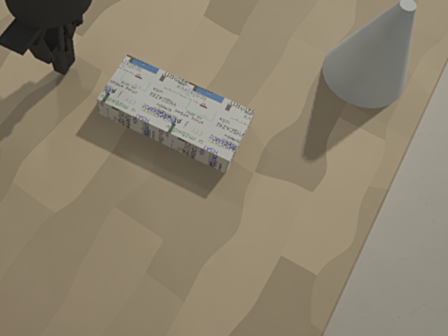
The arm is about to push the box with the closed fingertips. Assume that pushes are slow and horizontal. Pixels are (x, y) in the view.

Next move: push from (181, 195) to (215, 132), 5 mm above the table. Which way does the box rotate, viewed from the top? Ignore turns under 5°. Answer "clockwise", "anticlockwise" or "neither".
anticlockwise
